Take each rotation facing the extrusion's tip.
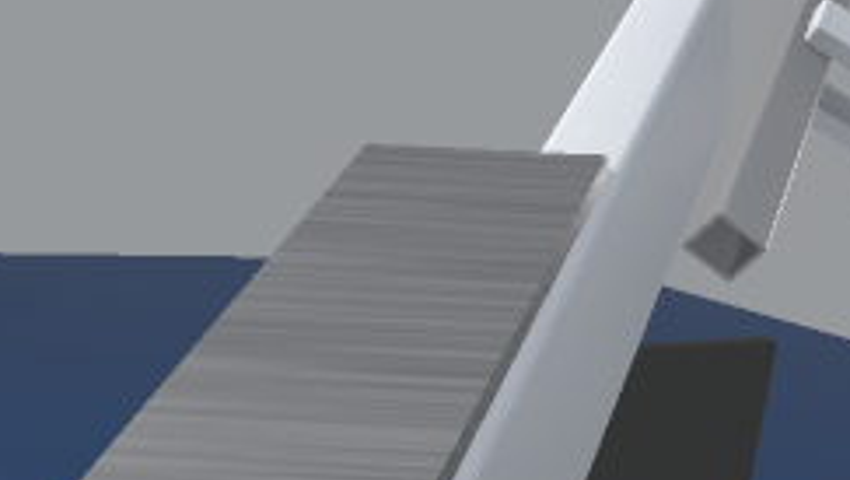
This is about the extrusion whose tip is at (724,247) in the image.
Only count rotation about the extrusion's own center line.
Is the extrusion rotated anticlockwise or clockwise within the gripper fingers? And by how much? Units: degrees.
9 degrees clockwise
